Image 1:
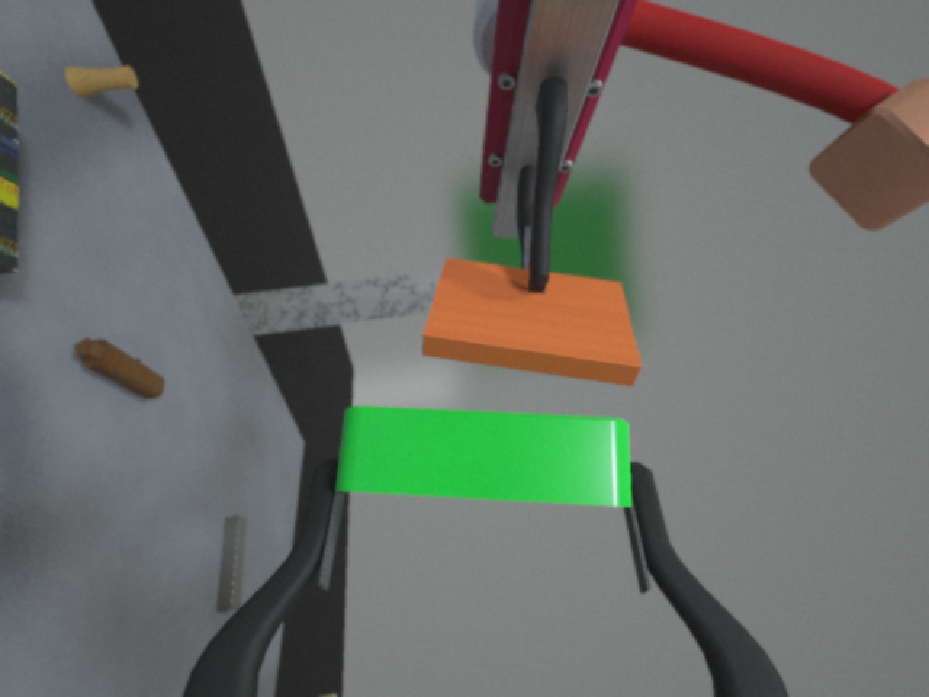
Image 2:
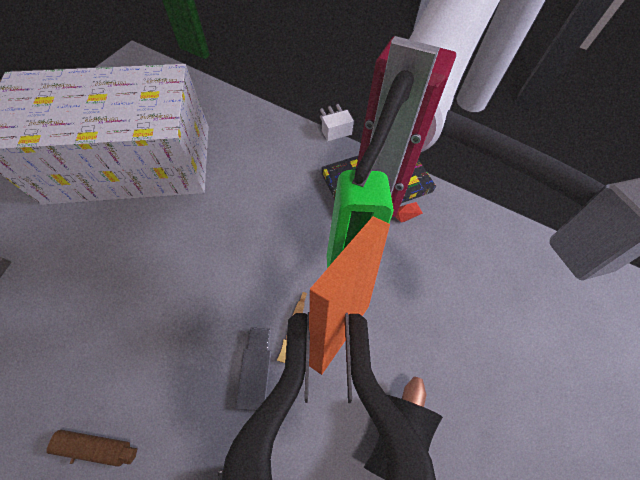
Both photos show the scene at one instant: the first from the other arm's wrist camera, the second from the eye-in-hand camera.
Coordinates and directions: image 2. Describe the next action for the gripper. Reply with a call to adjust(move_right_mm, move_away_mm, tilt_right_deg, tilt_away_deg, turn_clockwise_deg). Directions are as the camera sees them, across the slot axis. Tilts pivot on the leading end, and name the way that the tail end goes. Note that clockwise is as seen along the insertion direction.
adjust(-7.1, 8.0, 33, 12, 4)

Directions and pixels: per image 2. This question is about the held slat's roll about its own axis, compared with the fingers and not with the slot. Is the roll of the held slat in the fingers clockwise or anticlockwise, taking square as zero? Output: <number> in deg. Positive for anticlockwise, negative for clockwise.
-2
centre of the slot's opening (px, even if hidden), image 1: (486, 419)
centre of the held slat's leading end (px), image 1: (529, 361)
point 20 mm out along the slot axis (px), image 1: (489, 338)
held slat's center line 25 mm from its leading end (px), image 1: (530, 302)
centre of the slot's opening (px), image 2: (352, 252)
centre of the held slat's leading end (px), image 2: (370, 267)
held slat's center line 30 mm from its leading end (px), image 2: (328, 323)
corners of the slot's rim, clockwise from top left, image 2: (351, 212), (372, 213), (352, 283), (336, 283)
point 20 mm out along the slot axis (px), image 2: (354, 293)
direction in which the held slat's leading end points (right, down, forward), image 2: [0.57, -0.59, 0.58]
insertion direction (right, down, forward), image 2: [0.00, -0.79, 0.61]
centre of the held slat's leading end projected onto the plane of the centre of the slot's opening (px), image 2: (367, 240)
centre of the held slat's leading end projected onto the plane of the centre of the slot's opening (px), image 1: (528, 417)
